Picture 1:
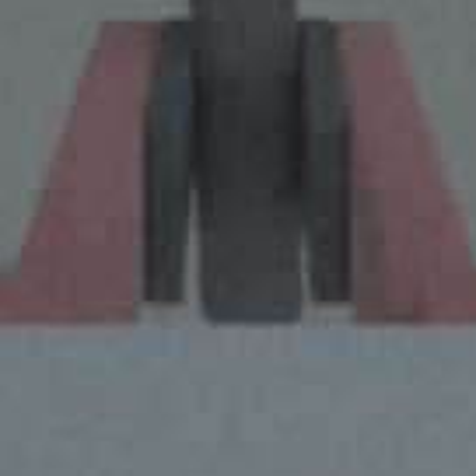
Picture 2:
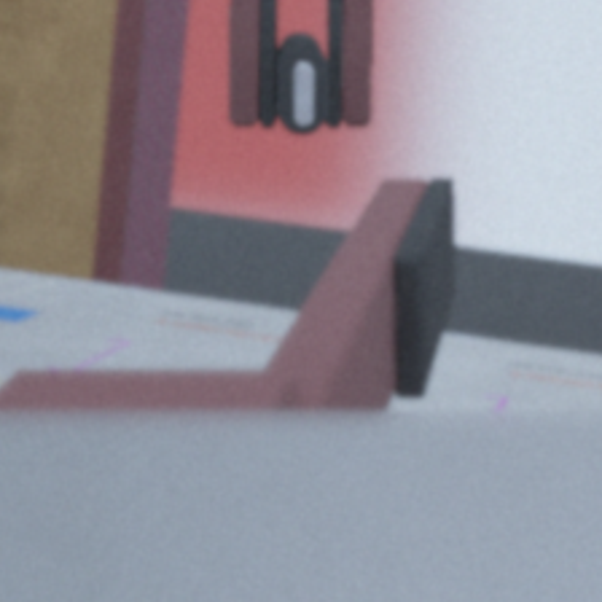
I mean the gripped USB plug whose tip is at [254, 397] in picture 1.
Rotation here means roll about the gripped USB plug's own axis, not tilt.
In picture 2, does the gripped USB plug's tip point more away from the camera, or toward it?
toward
